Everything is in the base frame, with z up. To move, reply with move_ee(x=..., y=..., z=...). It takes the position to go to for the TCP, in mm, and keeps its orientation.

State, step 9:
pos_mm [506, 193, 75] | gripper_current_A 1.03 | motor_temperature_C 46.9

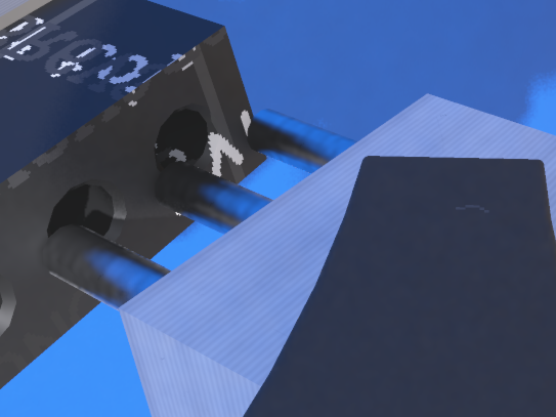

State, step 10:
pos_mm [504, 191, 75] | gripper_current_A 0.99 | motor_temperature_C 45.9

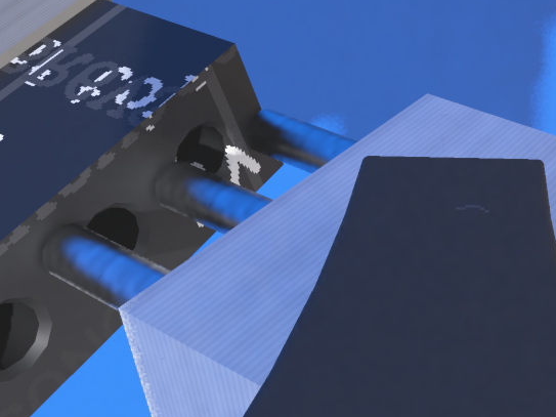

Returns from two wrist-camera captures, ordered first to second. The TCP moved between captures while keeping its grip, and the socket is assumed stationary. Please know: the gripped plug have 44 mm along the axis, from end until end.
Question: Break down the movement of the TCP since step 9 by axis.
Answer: [-2, -2, 0]
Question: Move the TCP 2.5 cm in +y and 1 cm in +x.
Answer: move_ee(x=514, y=216, z=75)
